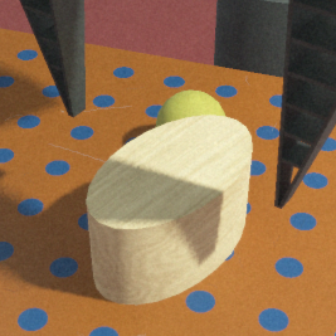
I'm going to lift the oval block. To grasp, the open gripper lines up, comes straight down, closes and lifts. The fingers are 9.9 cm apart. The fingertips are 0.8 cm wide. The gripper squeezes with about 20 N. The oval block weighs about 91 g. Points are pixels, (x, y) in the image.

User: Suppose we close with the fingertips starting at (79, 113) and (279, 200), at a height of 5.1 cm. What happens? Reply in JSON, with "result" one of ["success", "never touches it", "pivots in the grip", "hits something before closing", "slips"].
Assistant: {"result": "never touches it"}
